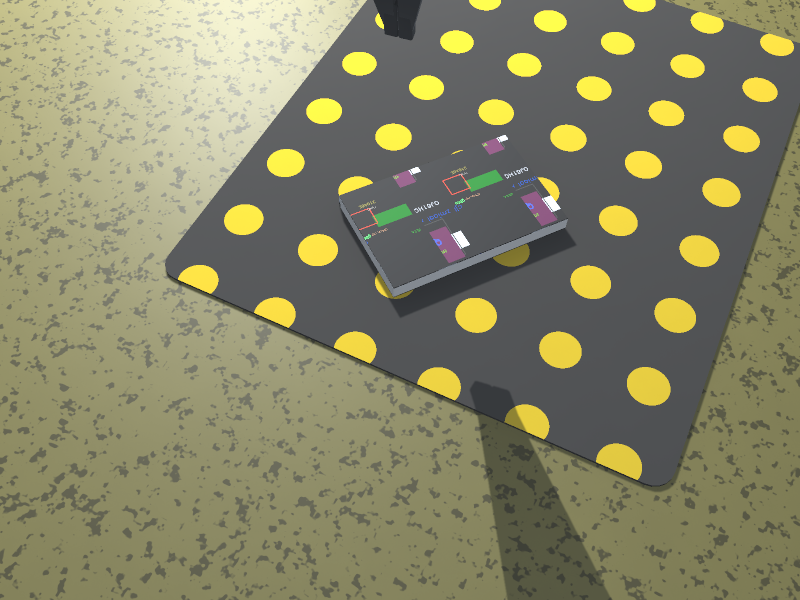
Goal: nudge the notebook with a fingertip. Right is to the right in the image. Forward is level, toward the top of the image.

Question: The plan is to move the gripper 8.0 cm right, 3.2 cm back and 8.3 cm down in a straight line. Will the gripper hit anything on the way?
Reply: No.
